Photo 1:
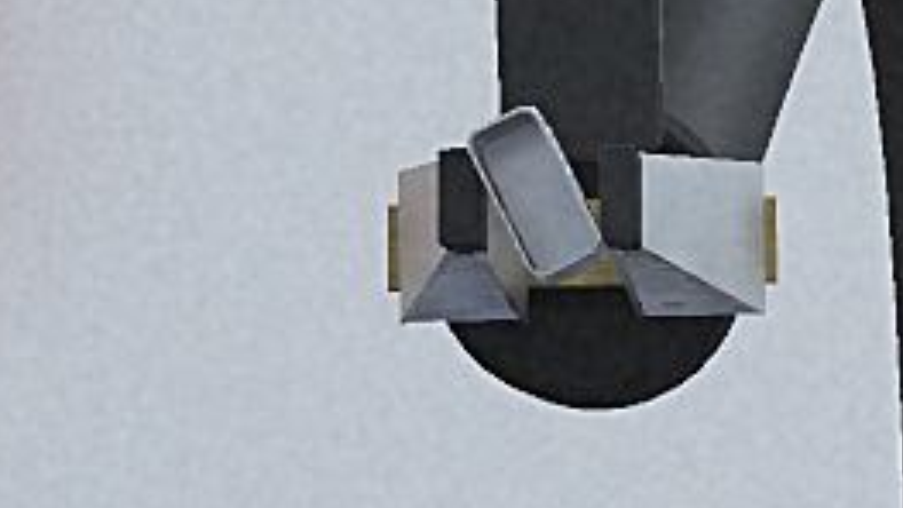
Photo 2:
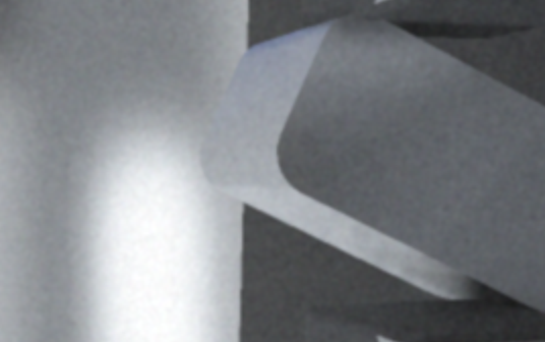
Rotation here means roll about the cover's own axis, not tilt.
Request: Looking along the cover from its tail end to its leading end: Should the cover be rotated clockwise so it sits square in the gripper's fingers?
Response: no

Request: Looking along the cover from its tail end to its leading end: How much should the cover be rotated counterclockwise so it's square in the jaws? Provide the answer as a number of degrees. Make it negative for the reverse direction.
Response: 26

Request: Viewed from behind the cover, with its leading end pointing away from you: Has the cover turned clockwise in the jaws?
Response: yes

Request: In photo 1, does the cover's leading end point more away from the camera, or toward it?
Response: toward
